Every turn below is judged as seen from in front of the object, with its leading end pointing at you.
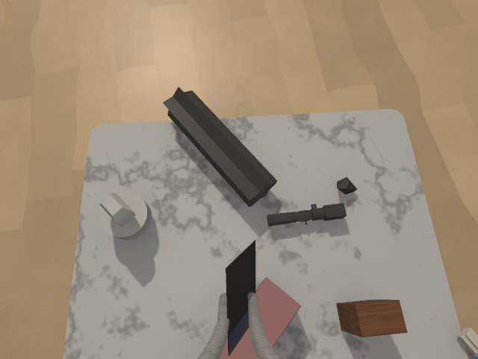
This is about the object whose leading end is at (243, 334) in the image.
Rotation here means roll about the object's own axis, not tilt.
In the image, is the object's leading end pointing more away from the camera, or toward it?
Away

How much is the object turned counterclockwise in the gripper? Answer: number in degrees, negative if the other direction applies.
27
